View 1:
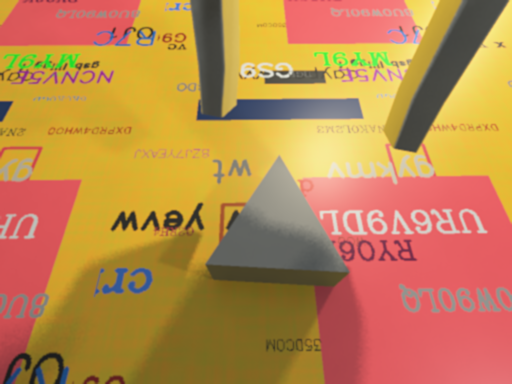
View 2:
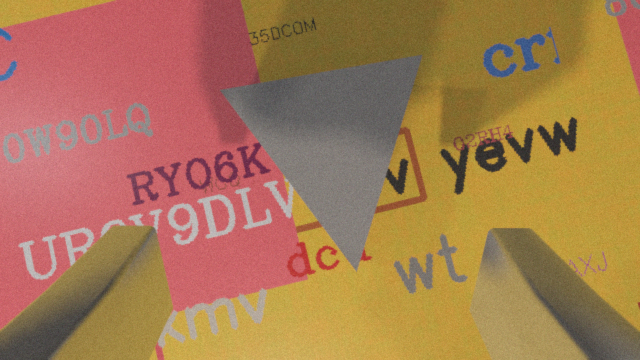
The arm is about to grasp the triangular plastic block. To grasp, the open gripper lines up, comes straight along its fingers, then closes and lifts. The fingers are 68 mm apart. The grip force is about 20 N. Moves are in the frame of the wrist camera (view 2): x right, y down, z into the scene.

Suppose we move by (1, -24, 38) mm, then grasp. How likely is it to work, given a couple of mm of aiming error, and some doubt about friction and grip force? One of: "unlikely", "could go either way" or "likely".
could go either way

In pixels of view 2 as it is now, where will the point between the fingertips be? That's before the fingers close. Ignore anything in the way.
(323, 166)

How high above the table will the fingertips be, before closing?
25 mm
